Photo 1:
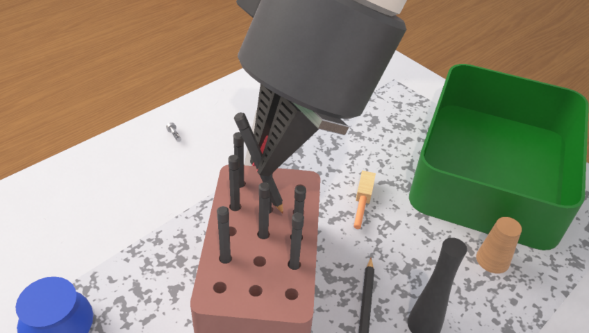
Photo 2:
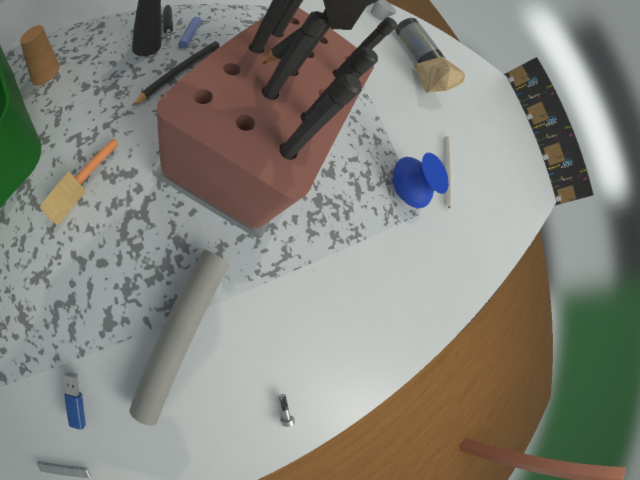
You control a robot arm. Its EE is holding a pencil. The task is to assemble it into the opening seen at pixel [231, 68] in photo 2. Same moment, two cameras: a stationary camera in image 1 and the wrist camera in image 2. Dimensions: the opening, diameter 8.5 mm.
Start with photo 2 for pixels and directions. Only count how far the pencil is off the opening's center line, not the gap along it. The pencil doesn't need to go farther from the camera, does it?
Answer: No, it doesn't.

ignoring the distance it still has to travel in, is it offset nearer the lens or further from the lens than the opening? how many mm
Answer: further from the lens, 4.0 mm

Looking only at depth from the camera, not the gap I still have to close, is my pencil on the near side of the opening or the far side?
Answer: It's on the far side.

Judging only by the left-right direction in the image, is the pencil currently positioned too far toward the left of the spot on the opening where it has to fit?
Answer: No

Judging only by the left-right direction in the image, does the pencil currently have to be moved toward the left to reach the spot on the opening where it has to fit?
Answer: Yes

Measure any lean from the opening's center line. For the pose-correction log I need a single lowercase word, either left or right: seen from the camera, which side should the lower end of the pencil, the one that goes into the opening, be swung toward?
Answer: right

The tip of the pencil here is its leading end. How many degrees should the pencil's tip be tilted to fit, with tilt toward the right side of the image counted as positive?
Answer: 18°

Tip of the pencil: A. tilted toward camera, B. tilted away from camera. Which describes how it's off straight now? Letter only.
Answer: B

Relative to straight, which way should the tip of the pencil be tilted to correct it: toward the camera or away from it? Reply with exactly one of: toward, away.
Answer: toward
